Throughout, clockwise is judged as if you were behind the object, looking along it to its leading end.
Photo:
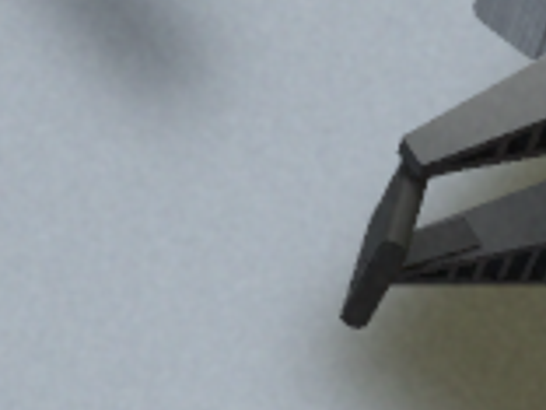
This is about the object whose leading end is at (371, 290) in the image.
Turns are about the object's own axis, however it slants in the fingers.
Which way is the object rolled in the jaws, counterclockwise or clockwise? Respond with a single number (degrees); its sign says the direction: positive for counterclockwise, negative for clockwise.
8.2
